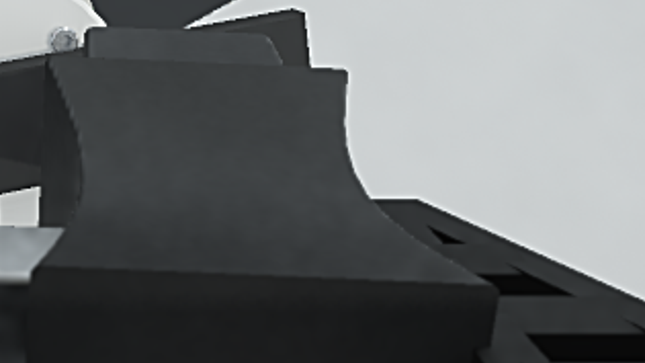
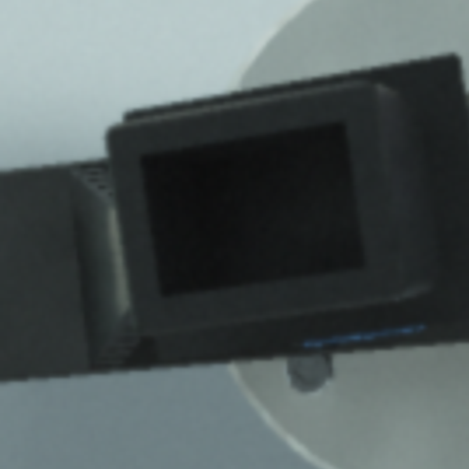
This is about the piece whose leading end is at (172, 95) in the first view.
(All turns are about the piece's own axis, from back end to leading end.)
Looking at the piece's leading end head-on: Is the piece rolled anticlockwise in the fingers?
yes
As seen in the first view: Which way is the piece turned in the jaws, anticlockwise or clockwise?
clockwise
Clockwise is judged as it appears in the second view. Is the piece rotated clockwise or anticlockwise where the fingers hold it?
anticlockwise
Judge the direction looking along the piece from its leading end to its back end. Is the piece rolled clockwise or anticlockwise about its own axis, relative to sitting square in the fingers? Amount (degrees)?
3° anticlockwise
